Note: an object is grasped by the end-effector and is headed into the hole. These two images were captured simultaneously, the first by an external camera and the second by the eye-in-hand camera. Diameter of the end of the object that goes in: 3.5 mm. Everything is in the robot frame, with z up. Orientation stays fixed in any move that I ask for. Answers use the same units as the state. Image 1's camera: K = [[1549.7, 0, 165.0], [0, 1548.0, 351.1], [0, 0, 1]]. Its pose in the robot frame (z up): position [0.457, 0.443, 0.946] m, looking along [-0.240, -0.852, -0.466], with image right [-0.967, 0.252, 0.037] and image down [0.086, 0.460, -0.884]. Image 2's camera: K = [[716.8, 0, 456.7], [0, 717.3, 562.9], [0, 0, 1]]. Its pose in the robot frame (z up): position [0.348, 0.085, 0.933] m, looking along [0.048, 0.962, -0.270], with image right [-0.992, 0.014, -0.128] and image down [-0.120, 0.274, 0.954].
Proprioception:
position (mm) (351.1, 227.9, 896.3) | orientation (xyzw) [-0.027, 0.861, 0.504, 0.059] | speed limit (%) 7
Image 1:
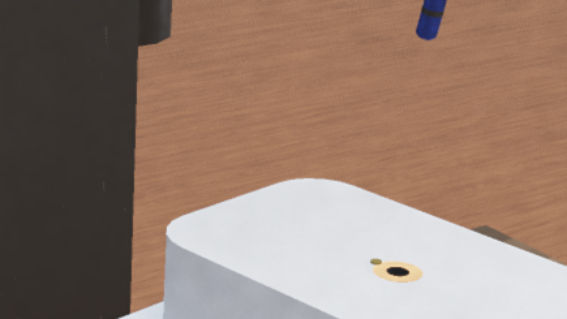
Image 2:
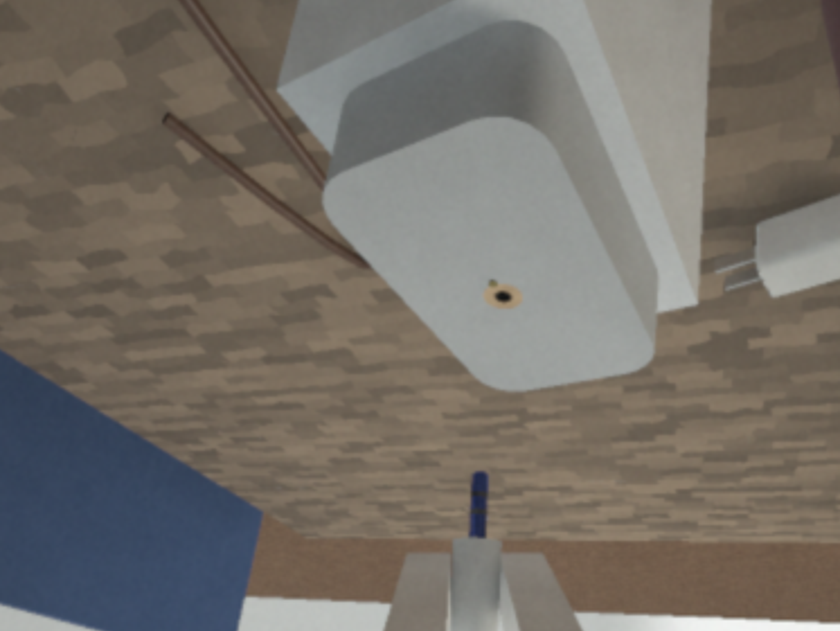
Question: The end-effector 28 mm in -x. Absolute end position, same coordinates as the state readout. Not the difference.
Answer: (323.1, 227.9, 896.3)
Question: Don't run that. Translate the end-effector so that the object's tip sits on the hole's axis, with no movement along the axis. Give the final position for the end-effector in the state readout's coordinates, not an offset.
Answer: (351.1, 228.0, 896.3)
